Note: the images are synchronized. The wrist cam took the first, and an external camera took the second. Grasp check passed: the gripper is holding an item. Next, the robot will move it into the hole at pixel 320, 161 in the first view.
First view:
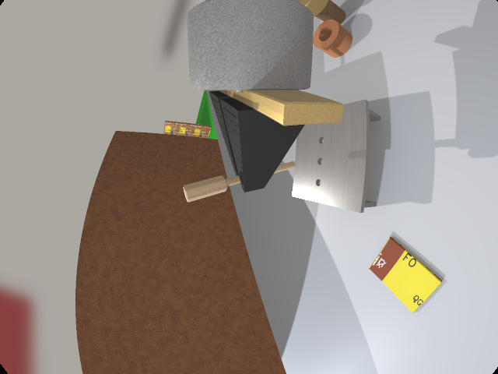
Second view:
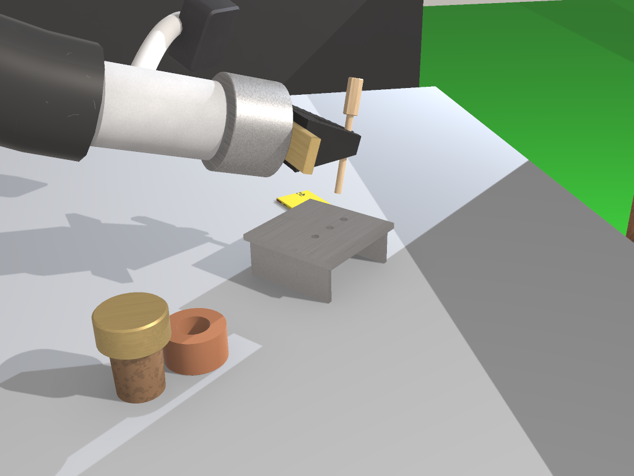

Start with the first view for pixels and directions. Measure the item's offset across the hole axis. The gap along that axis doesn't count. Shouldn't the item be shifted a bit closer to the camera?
Yes
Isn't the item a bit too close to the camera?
No
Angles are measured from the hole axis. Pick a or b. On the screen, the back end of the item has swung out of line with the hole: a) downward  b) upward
a
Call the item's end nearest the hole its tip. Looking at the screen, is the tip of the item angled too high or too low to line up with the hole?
Too high
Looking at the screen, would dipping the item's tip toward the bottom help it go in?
Yes
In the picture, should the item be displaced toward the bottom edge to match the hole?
No
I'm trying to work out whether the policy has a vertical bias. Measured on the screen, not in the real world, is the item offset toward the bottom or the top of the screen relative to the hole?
Bottom
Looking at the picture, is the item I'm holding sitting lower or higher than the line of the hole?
lower
